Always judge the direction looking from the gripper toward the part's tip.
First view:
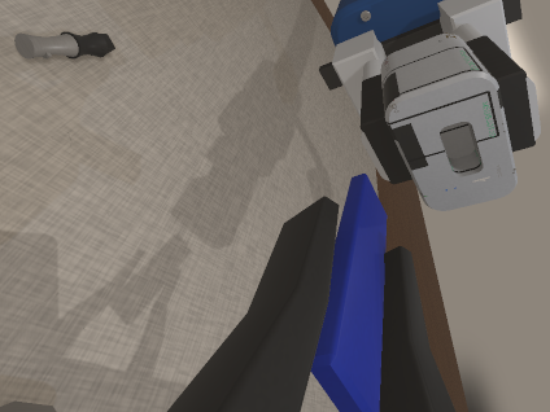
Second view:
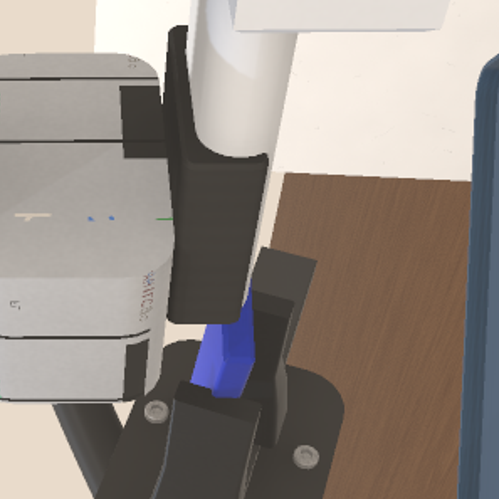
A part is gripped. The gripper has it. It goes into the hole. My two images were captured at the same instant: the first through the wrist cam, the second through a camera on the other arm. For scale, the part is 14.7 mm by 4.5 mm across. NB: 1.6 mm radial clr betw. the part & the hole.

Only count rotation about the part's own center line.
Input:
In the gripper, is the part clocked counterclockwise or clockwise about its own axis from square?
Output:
clockwise
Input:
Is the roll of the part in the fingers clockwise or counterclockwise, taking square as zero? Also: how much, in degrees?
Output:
clockwise, 20 degrees
